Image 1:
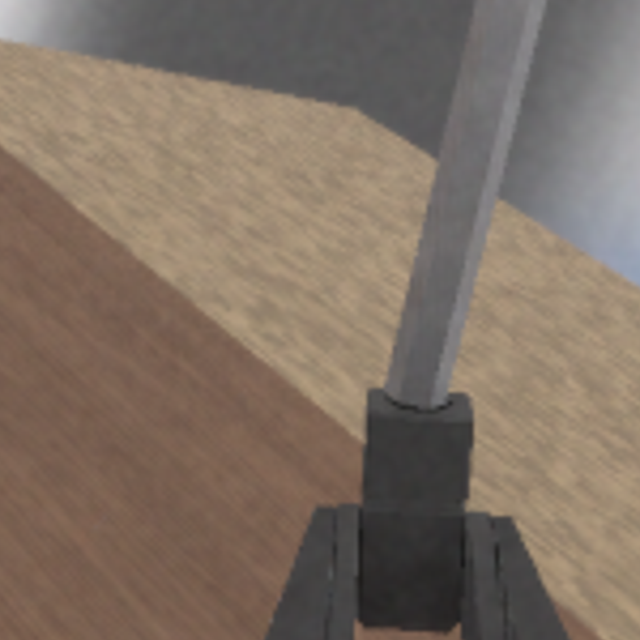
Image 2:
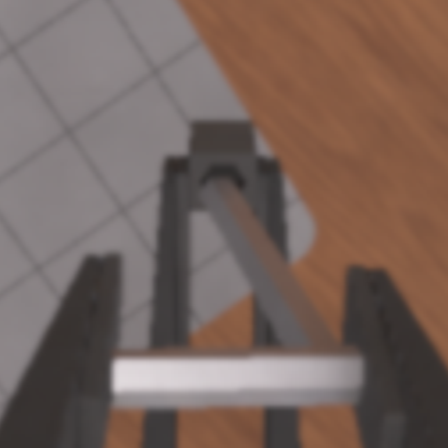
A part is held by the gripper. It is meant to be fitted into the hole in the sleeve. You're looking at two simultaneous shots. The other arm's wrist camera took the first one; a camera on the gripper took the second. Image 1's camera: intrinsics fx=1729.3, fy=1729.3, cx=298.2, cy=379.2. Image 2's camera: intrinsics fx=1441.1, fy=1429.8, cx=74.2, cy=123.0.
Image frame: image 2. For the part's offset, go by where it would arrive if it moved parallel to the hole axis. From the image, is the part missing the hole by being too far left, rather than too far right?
Yes

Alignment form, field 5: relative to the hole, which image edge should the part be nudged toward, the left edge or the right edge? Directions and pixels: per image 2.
Right edge

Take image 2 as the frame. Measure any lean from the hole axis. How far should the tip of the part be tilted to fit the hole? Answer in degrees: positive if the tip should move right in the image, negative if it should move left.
+10°

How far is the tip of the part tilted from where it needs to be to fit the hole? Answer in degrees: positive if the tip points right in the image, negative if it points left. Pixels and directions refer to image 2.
-10°

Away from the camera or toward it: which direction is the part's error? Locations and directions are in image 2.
Away from the camera.

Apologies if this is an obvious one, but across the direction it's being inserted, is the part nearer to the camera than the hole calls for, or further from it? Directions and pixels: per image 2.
further
